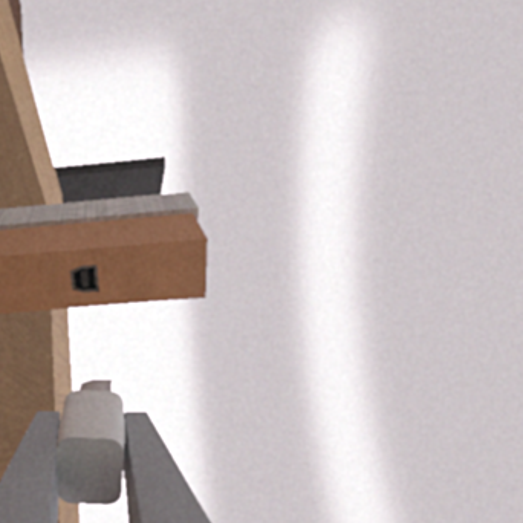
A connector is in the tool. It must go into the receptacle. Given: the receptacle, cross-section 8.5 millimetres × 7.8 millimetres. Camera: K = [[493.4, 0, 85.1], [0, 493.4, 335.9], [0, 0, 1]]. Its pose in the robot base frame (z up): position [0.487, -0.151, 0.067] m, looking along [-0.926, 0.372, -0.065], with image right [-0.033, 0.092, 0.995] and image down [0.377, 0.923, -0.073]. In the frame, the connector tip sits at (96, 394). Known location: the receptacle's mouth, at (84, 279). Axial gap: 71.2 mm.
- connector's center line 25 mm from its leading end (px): (90, 456)
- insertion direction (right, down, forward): [0.02, -0.51, 0.86]
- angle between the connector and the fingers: 7.4°
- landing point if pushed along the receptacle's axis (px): (96, 272)
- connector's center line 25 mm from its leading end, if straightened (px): (95, 474)

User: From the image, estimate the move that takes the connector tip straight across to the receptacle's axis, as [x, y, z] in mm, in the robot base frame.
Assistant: [-0.3, 2.2, -4.4]

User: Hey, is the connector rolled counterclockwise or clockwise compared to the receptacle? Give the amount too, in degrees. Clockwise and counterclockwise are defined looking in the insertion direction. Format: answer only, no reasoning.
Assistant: clockwise, 5.5°

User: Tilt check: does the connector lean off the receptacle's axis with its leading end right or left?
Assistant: right

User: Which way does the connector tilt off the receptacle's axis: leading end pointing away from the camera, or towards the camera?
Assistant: away

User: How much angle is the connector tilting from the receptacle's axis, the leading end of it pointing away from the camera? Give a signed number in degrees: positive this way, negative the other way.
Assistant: 9.6

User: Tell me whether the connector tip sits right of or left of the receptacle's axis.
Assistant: right

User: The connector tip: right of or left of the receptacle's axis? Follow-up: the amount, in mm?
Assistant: right, 4.1 mm

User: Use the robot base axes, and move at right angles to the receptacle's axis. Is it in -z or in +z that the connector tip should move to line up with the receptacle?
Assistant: -z

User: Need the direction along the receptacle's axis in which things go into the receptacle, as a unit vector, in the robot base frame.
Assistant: [-0.99, -0.15, 0.00]

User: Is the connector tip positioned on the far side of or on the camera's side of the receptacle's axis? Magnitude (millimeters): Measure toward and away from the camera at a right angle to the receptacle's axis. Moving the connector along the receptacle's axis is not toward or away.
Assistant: camera's side, 2.7 mm

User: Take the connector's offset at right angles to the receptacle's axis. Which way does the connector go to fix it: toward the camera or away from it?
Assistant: Away from the camera, 2.7 mm.
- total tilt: 9.9°
